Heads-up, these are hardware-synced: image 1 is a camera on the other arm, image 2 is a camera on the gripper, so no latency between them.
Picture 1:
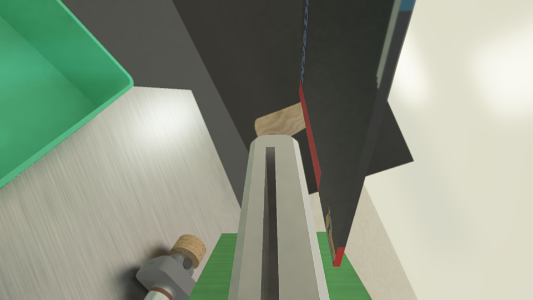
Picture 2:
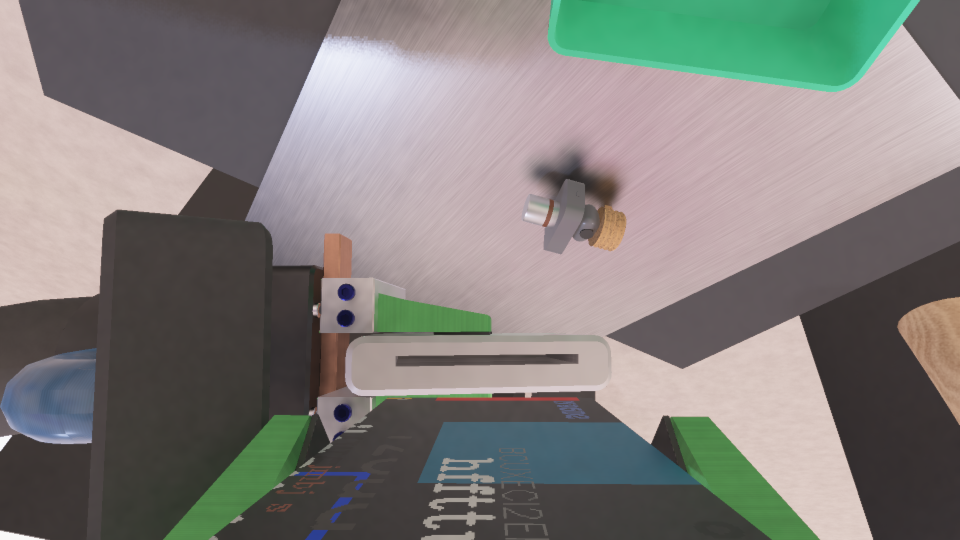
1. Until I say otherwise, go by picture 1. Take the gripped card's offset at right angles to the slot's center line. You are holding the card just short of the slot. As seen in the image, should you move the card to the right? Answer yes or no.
No

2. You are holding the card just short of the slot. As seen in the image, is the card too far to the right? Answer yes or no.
Yes

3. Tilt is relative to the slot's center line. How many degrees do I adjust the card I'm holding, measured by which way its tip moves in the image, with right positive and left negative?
2°

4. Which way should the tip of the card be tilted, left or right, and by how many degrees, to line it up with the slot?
Right, 2 degrees

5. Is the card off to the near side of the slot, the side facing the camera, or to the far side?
near

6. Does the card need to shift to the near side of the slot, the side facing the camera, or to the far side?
far

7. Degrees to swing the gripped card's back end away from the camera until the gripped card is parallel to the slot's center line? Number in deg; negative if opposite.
10

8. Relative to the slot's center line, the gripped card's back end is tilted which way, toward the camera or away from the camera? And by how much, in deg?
Toward, 10 deg

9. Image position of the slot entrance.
(270, 198)

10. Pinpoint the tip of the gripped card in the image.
(310, 143)

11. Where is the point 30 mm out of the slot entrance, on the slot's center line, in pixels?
(265, 77)

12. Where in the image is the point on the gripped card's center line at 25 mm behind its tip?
(324, 12)

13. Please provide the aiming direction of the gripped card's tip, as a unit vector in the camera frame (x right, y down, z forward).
[0.02, 0.79, 0.61]

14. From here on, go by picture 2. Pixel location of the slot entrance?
(489, 360)

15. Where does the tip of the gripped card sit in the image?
(489, 399)

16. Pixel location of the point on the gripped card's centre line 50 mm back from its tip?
(489, 451)

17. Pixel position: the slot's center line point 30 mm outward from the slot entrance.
(510, 368)

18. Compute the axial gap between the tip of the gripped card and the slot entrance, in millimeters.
17 mm

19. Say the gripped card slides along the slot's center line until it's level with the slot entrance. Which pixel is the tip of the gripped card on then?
(480, 390)

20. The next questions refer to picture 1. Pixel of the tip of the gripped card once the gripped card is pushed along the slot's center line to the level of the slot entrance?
(308, 205)
